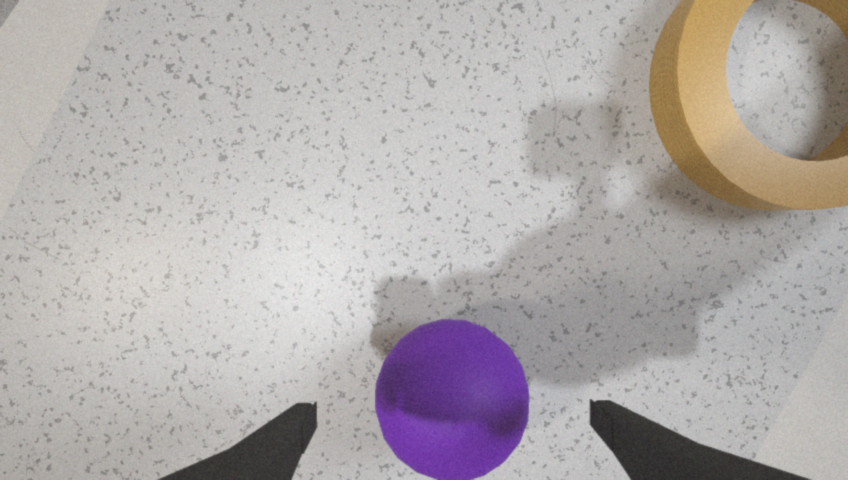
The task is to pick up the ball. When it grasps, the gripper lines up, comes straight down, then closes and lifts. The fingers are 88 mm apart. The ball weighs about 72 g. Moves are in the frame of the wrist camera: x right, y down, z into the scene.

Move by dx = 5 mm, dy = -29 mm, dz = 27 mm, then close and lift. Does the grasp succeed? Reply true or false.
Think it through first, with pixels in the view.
Open fingertips: [346, 311] and [577, 309]
Their height above the table: 39 mm
Way in: clear.
Between the pads: nothing. They close 3 mm to the side of it.
Answer: false

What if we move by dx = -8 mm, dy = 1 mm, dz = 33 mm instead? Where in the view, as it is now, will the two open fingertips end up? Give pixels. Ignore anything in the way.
[315, 386] and [539, 384]

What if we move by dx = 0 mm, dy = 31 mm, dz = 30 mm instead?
[334, 467] and [562, 464]
